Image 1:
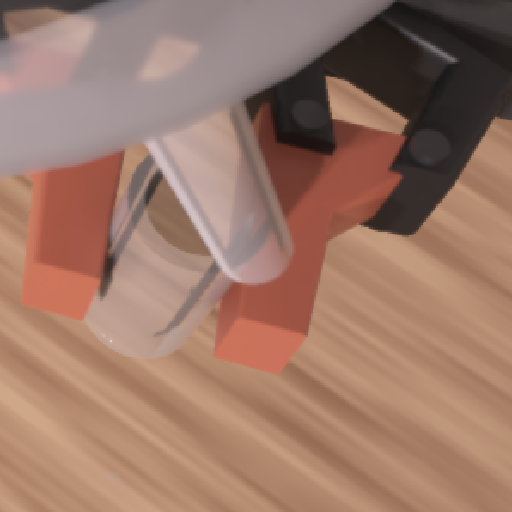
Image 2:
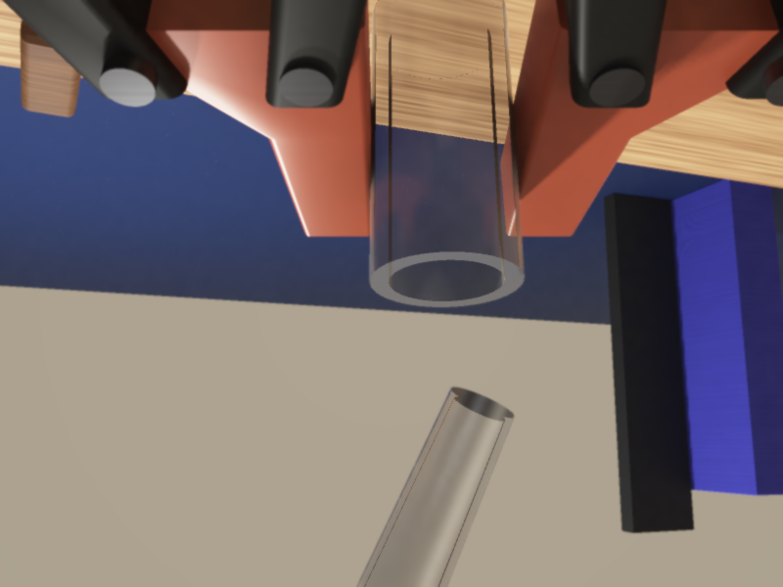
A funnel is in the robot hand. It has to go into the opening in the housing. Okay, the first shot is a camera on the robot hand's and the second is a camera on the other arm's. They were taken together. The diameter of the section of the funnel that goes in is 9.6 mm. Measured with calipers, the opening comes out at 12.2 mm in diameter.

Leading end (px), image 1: (253,249)
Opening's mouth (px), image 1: (199,205)
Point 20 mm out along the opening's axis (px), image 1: (247,128)
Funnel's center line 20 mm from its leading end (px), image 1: (213,164)
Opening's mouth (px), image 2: (446,282)
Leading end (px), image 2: (482,402)
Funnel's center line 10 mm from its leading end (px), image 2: (445,486)
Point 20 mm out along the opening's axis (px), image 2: (451,475)
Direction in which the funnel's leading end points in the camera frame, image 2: [0.43, -0.87, 0.26]
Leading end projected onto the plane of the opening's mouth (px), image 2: (478,308)
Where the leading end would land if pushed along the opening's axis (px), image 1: (226,284)
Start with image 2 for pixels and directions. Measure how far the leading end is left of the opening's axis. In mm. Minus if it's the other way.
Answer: -3
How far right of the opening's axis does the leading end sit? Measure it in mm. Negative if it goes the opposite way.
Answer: 3
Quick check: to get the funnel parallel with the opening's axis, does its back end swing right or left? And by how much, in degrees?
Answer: 25.4° right
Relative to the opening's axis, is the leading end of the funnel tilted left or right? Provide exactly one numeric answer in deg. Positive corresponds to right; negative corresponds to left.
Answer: 25.4
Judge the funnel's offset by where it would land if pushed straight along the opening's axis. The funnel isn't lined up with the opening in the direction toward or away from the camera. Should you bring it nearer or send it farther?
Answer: Nearer
